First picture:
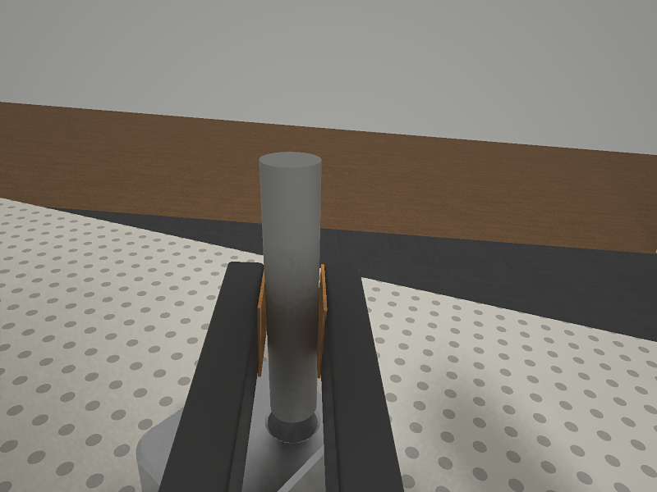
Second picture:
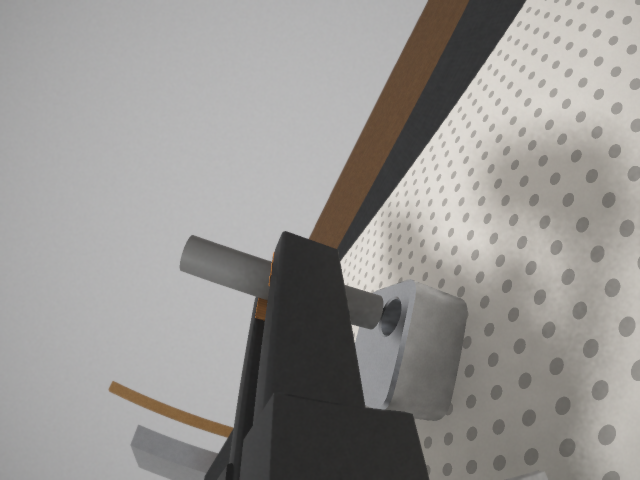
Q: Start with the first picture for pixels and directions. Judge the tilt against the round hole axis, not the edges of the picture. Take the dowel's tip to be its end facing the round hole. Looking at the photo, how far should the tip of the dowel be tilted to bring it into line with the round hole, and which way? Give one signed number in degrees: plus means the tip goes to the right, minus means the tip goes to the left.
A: -3°
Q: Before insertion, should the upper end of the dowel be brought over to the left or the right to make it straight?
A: right
